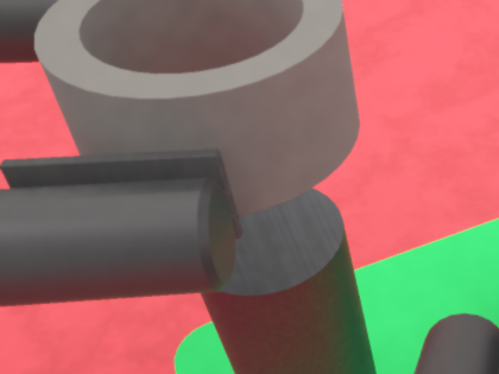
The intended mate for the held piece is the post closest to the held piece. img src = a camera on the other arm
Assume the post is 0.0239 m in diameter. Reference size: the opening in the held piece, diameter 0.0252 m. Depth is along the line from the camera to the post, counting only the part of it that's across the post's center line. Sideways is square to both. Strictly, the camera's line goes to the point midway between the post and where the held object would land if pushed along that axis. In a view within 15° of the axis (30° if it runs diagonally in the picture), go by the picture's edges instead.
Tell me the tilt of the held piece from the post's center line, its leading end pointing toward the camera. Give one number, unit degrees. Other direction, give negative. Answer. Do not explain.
+4
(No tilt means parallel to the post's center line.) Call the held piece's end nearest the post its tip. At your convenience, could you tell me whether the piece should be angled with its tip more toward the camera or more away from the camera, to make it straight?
Away
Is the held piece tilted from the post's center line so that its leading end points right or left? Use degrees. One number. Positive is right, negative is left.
-2
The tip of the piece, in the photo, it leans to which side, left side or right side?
left
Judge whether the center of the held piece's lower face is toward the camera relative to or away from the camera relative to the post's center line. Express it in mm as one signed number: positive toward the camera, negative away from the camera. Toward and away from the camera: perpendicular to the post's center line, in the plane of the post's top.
+4.6
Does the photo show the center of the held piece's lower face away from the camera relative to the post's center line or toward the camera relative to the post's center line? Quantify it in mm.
4.6 mm toward
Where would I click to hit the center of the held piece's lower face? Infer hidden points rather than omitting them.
[227, 134]
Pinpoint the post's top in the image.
[265, 235]
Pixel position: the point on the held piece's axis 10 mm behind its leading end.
[209, 70]
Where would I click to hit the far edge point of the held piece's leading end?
[206, 68]
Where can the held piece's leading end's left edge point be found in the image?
[86, 166]
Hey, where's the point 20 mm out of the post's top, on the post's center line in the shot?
[235, 138]
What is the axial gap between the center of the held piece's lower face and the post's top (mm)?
24.7
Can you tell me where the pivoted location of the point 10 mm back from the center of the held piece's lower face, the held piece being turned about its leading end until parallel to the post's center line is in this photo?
[207, 73]
